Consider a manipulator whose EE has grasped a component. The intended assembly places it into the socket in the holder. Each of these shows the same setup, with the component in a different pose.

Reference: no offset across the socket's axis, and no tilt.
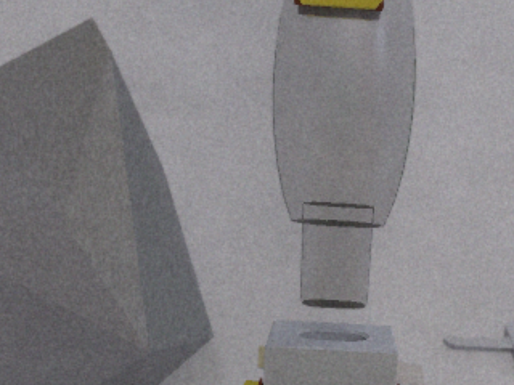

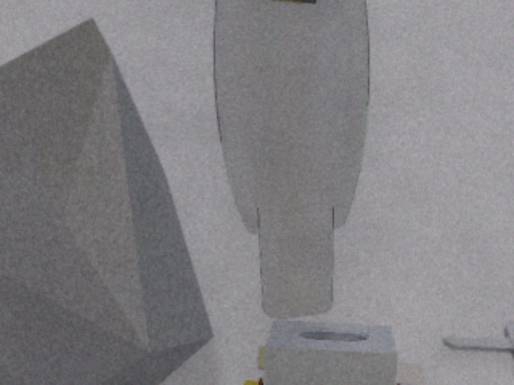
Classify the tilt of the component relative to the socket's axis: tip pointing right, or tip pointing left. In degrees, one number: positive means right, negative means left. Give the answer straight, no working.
2

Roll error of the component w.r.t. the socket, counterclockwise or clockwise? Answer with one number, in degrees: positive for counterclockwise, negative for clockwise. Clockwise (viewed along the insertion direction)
22

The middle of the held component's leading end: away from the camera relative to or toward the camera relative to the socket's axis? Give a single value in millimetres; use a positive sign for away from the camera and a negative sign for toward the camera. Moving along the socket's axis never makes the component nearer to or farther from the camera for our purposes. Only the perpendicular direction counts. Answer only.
-8.0

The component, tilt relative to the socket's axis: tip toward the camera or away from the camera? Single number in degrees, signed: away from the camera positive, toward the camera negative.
11
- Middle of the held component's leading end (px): (297, 308)
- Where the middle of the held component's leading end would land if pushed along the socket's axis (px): (296, 345)

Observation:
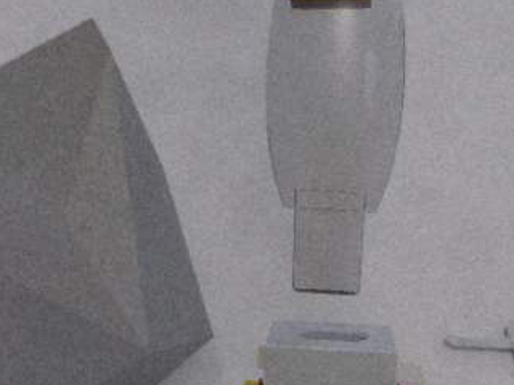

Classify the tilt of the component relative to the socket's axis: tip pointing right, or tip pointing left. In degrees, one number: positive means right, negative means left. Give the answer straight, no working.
0

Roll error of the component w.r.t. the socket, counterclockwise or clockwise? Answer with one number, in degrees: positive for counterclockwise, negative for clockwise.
-1

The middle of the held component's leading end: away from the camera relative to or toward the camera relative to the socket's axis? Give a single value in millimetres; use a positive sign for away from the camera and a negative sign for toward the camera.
0.6

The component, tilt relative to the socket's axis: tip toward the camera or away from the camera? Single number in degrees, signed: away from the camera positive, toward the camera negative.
-5
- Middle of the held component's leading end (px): (326, 291)
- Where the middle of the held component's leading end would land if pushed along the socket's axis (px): (324, 333)

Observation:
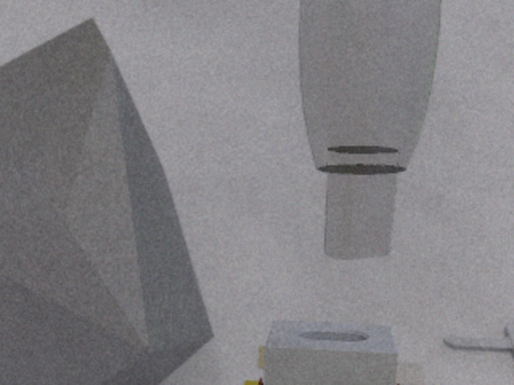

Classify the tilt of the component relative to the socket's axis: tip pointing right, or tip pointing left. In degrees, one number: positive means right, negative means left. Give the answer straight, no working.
0

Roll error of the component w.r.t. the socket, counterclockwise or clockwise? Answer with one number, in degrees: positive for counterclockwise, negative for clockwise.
25

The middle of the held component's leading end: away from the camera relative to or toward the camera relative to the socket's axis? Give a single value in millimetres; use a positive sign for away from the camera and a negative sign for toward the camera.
0.5

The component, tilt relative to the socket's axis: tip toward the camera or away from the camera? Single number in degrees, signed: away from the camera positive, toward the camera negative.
7
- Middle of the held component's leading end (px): (357, 253)
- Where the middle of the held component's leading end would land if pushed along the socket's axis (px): (352, 334)

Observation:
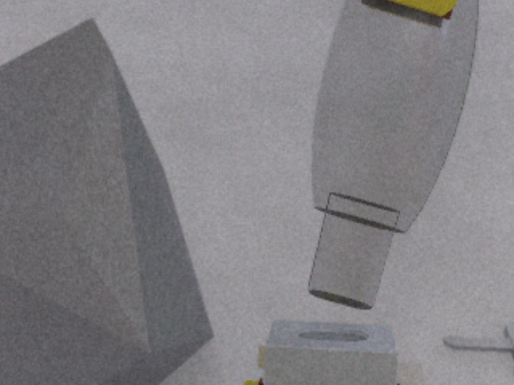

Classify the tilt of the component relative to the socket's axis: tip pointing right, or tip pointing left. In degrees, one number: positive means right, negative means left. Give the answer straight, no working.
-11

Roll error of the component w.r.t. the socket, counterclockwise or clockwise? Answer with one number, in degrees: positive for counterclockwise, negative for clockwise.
-5

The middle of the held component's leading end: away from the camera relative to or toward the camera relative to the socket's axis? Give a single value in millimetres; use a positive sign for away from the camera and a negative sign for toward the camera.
-1.5

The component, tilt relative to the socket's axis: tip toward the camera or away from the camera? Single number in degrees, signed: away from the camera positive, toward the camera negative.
0
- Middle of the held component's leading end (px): (340, 299)
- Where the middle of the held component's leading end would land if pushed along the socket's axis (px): (338, 336)

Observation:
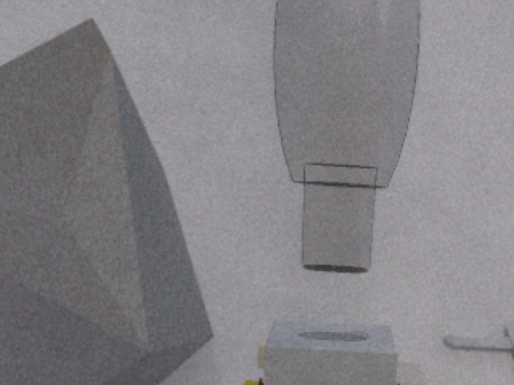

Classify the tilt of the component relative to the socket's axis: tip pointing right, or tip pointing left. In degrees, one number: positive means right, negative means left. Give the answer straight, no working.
0

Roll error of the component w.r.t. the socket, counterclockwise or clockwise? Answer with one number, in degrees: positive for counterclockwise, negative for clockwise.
0

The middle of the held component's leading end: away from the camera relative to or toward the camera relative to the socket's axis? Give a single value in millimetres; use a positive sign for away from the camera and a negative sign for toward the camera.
0.0

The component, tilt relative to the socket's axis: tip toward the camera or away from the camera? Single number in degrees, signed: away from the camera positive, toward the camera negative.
0
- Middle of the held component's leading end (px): (335, 268)
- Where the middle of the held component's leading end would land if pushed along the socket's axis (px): (332, 334)
